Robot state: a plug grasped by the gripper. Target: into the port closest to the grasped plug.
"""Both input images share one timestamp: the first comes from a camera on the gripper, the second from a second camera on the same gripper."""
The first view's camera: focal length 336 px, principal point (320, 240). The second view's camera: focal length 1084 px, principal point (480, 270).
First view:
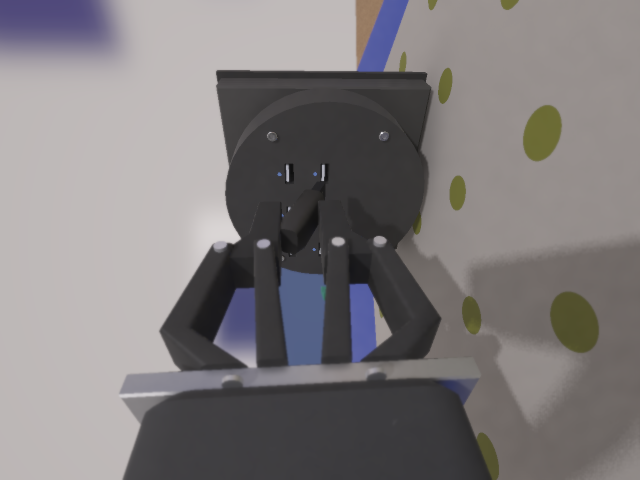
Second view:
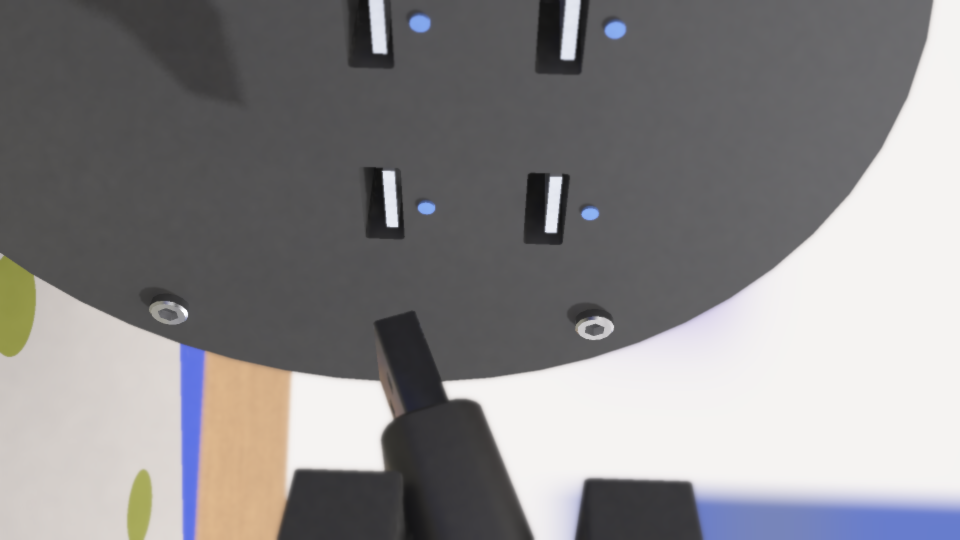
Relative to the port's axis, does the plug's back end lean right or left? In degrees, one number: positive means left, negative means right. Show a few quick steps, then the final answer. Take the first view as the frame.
Tip at (321, 192)
30 mm back along its center line: (299, 224)
If it were straight, that would be at (325, 228)
The difference has a component of 24.9 px left
At about 2.34 px/mm, that's 24.9 / 2.34 = 10.6 mm
Its back end leans asin(10.6 / 30) = 21° that way, so its tip points right
Answer: 21
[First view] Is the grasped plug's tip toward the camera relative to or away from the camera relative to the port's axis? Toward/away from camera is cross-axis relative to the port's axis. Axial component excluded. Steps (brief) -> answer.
The first view: tip at (321, 192), port at (324, 173)
The second view: tip at (396, 346), port at (382, 204)
Let g be the gap along the axis, d the offset away from the first view's camera, and s the offset to the right in the first view
s ≈ -3.3 mm
In the first view it looks 8.8 mm out along the axis: 0.47 g + 0.88 d + 0.02 s = 8.8
In the second view it looks 14.8 mm out along the axis: 0.74 g - 0.65 d + 0.19 s = 14.8
Solving: g = 20.2 mm, d = -0.7 mm
Answer: toward
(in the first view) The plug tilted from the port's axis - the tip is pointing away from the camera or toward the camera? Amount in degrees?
away, 6°
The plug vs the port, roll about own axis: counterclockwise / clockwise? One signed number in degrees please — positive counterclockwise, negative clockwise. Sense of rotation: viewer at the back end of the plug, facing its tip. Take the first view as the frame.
1
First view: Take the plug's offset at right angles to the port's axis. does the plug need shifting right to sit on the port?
yes
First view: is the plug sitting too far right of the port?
no
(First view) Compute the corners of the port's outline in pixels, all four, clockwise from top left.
(320, 163), (329, 163), (328, 183), (320, 183)
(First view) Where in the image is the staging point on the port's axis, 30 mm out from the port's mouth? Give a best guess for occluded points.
(329, 203)
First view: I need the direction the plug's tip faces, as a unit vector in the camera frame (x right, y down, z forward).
[0.30, -0.56, 0.77]
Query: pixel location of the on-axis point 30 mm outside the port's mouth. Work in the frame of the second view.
(354, 423)
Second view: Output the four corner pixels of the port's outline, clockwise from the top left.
(358, 166), (400, 168), (404, 239), (365, 238)
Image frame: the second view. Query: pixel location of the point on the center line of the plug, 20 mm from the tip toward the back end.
(456, 512)
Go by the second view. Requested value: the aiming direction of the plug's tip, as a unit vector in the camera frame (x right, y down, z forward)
[-0.33, -0.75, 0.57]
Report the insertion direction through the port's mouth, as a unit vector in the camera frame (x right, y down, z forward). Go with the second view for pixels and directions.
[0.03, -0.77, 0.64]
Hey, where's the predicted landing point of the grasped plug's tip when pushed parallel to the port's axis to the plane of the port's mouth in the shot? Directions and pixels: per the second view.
(410, 206)
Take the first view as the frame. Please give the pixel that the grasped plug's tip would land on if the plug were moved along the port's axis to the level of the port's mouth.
(318, 173)
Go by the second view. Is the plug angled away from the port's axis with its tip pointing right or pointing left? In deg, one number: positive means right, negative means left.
-21
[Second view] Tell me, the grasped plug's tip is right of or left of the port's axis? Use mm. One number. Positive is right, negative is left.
3.4
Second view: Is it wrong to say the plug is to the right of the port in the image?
No
